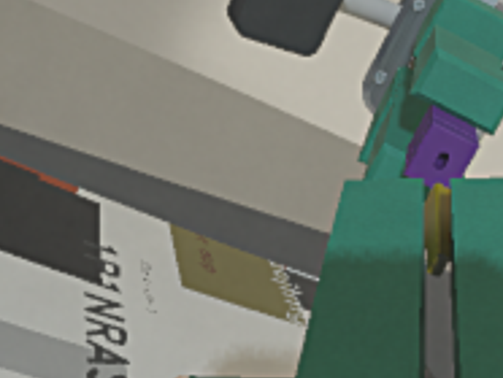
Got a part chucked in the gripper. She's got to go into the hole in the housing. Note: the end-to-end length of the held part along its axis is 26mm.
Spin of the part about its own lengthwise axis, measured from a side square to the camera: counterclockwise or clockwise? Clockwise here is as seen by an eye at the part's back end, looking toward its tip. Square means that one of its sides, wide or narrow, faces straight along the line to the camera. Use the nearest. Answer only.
Clockwise
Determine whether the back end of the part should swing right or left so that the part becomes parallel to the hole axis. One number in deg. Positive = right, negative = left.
-1
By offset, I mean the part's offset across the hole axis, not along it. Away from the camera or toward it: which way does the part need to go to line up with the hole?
away
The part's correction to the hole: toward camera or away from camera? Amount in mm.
Away from camera, 1 mm.
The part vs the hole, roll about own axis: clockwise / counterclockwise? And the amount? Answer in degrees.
Can't tell exactly from this view: somewhere between 16 degrees clockwise and 22 degrees counterclockwise. A closer look or another angle would help.
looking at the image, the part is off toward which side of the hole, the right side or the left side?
the left side
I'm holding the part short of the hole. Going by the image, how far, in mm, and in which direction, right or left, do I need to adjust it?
1 mm, right
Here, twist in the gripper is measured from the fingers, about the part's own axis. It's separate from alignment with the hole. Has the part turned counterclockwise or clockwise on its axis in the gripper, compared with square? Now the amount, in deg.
Hard to tell from this view: probably between 59 degrees clockwise and 21 degrees clockwise. I'd look again from closer, or from another side.
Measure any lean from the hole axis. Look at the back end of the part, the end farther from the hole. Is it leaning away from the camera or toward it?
Away
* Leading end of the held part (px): [436, 188]
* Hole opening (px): [441, 161]
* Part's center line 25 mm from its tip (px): [438, 263]
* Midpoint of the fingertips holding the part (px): [437, 233]
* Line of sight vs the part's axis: 28 degrees
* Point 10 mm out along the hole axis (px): [442, 175]
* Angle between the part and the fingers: 3 degrees
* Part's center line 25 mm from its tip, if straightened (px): [436, 242]
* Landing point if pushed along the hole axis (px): [435, 154]
